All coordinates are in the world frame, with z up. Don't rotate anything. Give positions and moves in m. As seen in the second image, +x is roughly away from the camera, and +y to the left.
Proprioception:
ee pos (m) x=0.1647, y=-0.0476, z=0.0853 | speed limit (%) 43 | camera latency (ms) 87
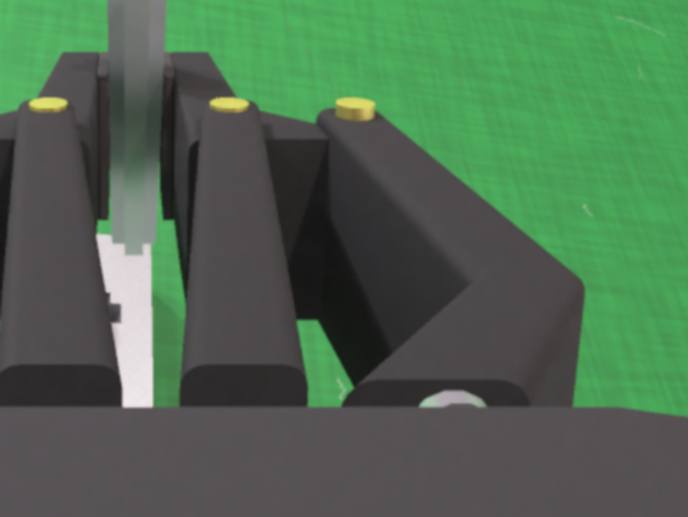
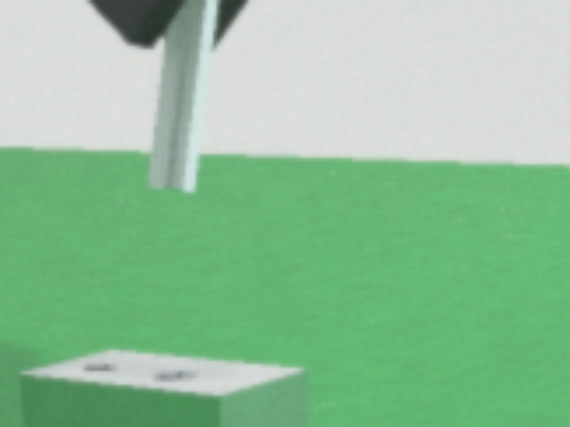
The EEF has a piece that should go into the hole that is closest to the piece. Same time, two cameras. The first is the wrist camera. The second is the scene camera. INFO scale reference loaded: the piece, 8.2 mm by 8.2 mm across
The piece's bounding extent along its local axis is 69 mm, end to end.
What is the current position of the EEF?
x=0.1647, y=-0.0476, z=0.0853
